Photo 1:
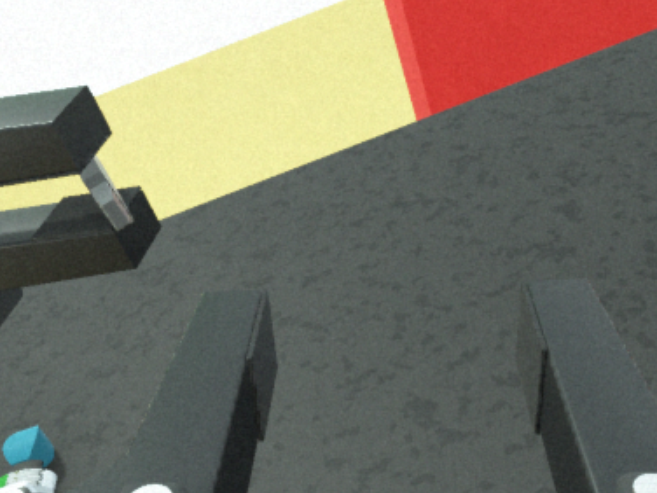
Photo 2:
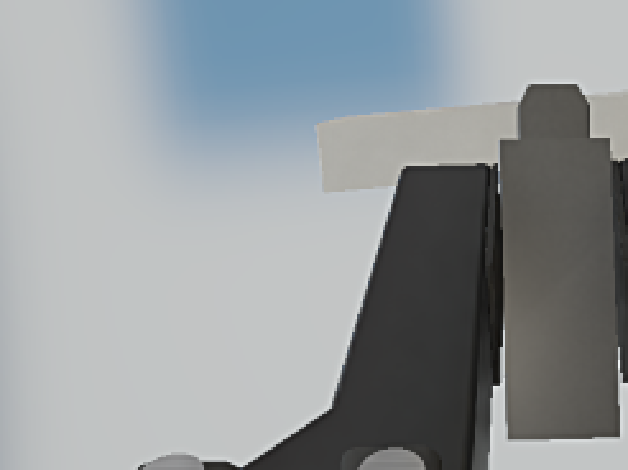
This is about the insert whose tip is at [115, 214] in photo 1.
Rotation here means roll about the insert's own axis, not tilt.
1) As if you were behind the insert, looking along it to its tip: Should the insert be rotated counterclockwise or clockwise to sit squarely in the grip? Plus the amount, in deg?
counterclockwise, 5°
